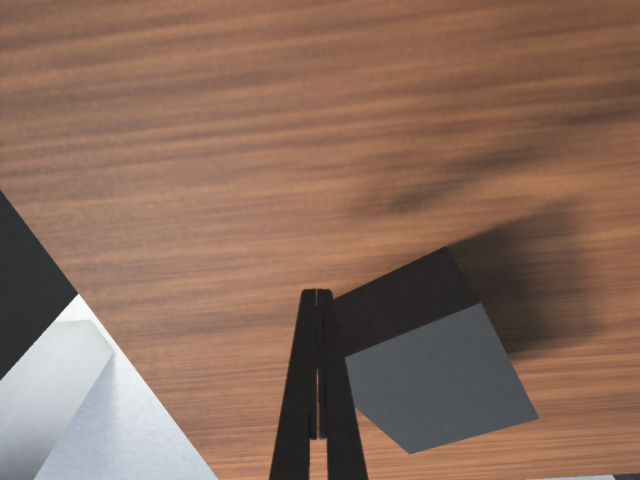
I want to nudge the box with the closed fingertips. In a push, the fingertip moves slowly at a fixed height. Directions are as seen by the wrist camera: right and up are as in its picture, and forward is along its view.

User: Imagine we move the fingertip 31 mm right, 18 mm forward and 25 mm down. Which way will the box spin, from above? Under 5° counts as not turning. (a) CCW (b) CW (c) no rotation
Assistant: c

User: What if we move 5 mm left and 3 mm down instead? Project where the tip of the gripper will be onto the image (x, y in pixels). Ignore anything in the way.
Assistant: [302, 303]

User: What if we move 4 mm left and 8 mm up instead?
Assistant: [303, 269]
